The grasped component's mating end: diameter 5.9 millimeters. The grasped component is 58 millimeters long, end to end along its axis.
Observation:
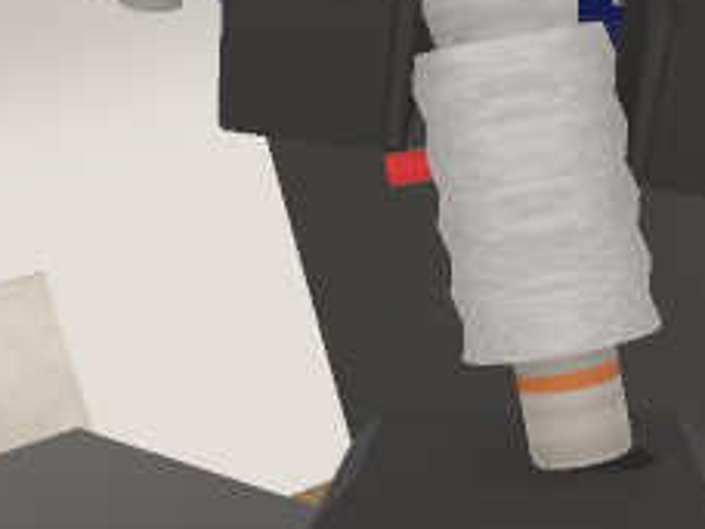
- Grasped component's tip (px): (582, 454)
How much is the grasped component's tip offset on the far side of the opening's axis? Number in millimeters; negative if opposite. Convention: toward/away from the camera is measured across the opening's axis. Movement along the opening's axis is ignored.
-2.1
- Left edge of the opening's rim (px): (543, 457)
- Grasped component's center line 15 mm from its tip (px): (536, 199)
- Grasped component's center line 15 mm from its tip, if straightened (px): (584, 195)
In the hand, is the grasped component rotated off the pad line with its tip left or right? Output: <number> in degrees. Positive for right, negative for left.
+18
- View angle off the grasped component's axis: 77°
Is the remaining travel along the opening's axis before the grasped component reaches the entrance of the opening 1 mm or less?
Yes
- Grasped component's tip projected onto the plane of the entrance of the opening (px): (582, 465)
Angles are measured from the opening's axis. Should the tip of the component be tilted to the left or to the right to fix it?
The tip should be tilted to the left.
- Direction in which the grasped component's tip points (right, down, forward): [0.18, 0.97, 0.14]
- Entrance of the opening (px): (599, 457)
